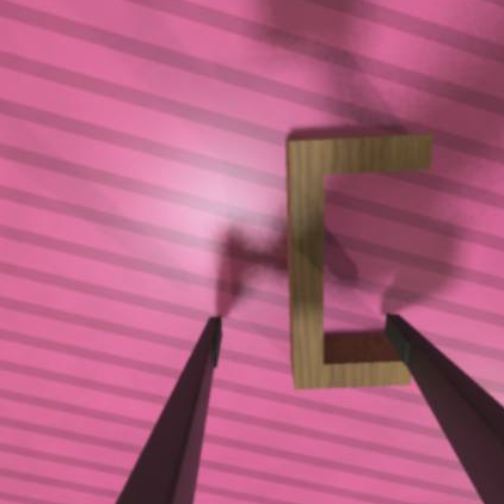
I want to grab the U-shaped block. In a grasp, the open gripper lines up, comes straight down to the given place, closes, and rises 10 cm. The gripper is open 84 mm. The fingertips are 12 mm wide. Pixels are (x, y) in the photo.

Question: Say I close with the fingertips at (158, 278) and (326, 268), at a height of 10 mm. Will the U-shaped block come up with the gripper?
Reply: Yes.
